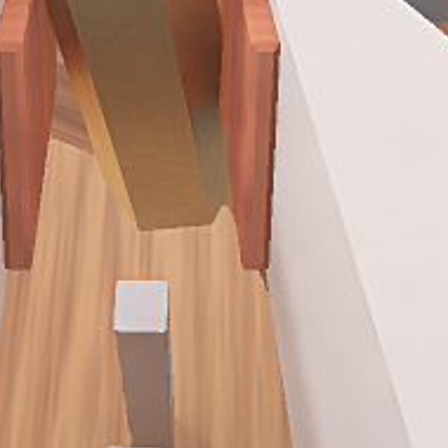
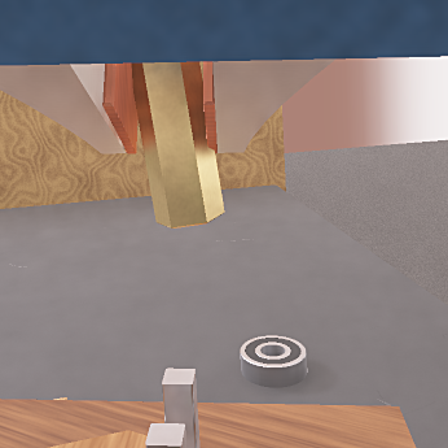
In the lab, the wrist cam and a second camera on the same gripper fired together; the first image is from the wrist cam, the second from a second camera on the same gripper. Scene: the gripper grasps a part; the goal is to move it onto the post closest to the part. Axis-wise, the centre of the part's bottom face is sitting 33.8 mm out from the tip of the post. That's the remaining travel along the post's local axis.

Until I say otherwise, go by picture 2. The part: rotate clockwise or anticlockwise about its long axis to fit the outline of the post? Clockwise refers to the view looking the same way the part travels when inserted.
Anticlockwise
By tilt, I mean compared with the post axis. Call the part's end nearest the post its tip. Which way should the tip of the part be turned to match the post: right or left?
Left
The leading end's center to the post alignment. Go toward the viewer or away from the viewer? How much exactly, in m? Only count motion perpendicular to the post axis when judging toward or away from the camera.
0.0019 m away
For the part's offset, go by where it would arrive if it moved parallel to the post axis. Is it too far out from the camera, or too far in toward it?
Too far in toward the camera, 1.9 mm.
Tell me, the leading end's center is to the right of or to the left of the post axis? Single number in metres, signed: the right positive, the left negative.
0.0044
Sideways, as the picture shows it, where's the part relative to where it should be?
Too far right
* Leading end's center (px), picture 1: [173, 173]
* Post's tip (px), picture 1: [141, 305]
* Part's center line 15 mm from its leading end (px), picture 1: [152, 87]
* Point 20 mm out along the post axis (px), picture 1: [133, 227]
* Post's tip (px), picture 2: [178, 376]
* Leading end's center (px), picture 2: [190, 218]
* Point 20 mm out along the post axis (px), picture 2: [172, 283]
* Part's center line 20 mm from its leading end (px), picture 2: [173, 119]
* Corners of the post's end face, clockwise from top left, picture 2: [166, 368], [195, 368], [192, 384], [161, 384]
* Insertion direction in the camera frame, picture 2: [0.07, 0.99, 0.10]
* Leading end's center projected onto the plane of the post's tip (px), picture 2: [200, 379]
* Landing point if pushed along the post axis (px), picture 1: [179, 316]
